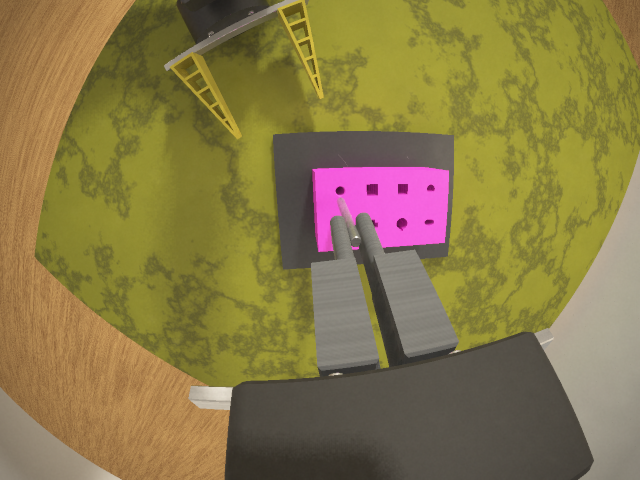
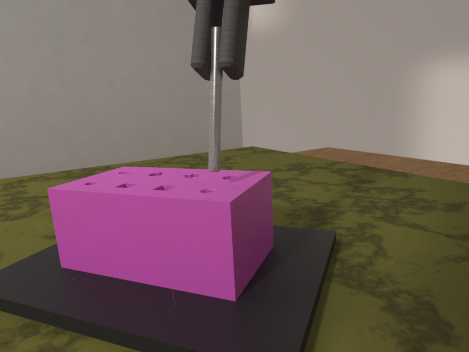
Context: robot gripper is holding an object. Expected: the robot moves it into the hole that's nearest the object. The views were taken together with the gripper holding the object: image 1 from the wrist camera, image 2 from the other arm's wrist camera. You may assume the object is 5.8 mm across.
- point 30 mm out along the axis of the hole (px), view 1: [346, 197]

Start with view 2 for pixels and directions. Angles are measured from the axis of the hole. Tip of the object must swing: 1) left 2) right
2
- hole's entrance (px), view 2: [207, 190]
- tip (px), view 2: [214, 171]
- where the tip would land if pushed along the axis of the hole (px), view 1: [339, 199]
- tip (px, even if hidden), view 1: [340, 201]
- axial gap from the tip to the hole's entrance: 8.1 mm
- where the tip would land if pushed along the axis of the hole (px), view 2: [215, 187]

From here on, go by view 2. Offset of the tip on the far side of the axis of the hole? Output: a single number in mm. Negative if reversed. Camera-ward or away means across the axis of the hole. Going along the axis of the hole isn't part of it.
5.0
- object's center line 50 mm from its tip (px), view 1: [350, 228]
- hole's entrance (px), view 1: [340, 191]
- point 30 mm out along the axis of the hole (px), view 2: [203, 127]
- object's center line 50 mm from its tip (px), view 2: [216, 66]

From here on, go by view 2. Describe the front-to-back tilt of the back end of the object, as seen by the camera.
Leaning away from the camera

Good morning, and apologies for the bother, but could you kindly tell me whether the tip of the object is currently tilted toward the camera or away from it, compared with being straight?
Toward

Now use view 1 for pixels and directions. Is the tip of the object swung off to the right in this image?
Yes.

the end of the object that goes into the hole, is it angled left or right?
right
